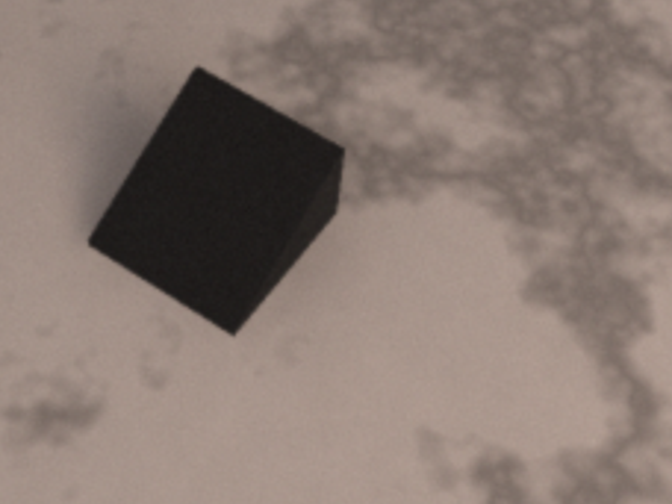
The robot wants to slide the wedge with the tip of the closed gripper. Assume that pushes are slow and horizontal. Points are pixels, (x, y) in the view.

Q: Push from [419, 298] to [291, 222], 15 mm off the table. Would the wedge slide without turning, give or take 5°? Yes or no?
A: Yes

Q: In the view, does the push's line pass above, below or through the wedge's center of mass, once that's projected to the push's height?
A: Through it

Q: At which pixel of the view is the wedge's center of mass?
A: [229, 190]

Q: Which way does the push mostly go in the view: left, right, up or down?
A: left
